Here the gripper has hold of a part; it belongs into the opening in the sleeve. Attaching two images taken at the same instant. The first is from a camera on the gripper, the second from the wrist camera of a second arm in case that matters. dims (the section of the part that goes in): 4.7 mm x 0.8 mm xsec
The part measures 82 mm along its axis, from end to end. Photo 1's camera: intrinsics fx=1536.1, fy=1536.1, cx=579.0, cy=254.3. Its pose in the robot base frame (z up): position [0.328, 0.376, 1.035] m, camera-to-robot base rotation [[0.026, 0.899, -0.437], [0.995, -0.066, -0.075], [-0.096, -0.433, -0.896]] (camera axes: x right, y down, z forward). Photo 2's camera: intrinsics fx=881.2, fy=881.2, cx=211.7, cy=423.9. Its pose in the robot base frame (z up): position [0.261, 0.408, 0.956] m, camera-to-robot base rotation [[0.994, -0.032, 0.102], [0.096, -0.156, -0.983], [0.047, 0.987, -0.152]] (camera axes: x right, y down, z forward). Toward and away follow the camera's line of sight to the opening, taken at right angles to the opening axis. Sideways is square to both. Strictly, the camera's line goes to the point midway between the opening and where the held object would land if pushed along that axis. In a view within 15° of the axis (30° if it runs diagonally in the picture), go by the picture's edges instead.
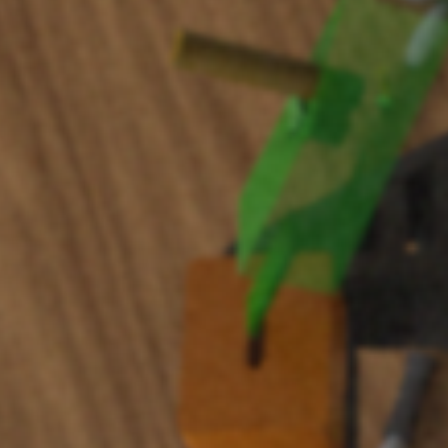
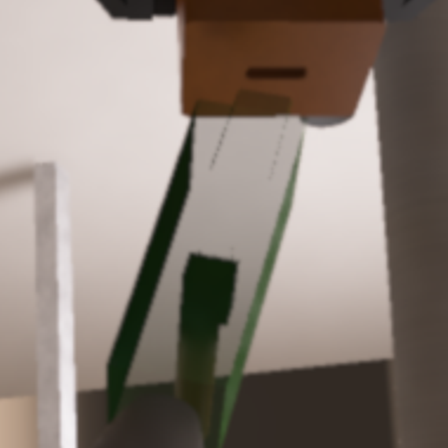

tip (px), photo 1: (251, 316)
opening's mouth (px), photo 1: (255, 340)
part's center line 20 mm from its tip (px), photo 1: (327, 159)
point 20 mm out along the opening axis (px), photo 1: (210, 234)
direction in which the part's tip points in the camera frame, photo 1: [-0.43, 0.64, 0.64]
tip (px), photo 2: (264, 97)
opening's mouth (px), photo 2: (276, 73)
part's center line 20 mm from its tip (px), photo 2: (222, 230)
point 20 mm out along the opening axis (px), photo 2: (291, 283)
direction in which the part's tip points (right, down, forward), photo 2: [0.19, -0.72, 0.66]
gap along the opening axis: 2.4 mm
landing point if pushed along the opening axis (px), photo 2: (263, 73)
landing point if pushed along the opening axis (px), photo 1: (256, 327)
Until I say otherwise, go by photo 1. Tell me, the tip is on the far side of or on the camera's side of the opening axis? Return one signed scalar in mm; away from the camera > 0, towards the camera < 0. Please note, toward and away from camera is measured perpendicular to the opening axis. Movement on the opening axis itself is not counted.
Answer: 1.1
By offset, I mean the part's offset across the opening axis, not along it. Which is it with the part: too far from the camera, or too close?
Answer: Too far from the camera, 1.1 mm.
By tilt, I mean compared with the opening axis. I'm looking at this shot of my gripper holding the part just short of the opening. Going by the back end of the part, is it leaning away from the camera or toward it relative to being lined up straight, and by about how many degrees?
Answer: Away from the camera, 5°
